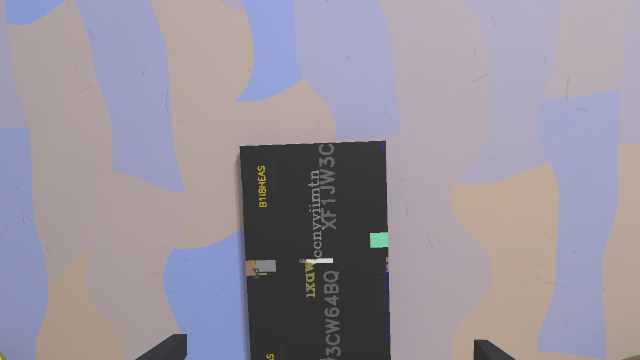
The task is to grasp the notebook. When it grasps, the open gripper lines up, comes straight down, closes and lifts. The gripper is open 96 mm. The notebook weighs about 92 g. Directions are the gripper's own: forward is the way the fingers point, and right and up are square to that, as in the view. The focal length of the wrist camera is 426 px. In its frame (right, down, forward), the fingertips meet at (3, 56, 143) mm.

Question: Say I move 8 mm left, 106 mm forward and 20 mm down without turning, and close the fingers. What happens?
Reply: It's held firmly, and lifts cleanly.

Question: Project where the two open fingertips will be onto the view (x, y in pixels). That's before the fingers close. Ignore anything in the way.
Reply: (234, 291) and (398, 294)
